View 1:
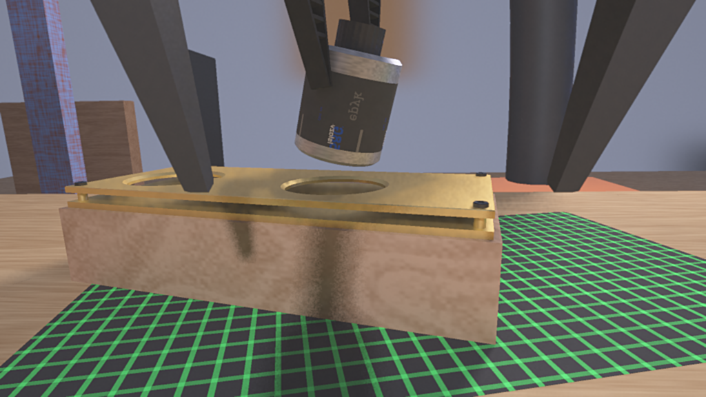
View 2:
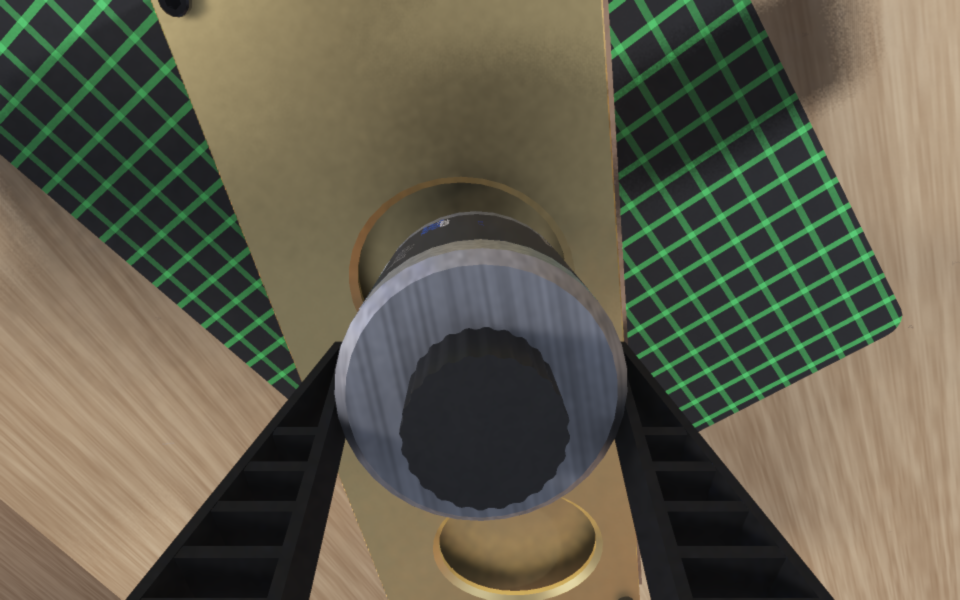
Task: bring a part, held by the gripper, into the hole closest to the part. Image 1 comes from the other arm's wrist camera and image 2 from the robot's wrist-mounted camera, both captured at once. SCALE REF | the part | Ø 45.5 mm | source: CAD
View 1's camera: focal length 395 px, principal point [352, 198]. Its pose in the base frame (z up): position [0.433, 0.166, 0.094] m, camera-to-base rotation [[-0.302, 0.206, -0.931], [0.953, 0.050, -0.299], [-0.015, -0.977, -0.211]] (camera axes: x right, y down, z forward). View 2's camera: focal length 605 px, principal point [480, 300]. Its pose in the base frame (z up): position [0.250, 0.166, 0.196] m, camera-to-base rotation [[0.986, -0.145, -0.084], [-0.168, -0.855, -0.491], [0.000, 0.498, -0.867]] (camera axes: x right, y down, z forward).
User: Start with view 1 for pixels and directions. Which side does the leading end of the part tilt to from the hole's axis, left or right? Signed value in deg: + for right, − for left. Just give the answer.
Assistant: -12
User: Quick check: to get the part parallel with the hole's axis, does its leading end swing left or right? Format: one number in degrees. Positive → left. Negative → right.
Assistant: -12
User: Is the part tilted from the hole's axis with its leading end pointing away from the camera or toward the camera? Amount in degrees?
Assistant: Away, 9 degrees
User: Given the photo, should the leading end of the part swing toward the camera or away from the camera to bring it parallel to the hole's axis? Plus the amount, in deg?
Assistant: Toward, 9 degrees
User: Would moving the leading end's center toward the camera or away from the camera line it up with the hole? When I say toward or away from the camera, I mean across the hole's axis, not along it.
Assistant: Away
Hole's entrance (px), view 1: [335, 184]
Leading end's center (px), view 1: [336, 153]
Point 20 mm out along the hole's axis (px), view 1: [334, 147]
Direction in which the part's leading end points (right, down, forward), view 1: [-0.20, 0.92, 0.34]
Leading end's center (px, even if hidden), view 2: [475, 307]
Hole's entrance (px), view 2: [462, 285]
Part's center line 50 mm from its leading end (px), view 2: [481, 393]
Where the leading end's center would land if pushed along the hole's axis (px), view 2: [476, 273]
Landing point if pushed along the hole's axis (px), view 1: [337, 185]
